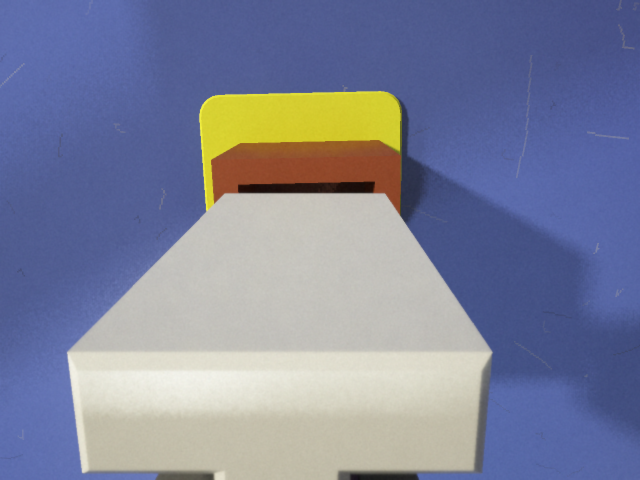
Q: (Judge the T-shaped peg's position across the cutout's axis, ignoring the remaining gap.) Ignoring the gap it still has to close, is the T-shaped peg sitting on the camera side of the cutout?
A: Yes
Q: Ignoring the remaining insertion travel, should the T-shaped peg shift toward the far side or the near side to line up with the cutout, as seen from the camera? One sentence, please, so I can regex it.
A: It should shift toward the far side.
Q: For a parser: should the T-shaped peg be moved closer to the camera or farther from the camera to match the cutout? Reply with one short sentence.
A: It should be moved farther from the camera.
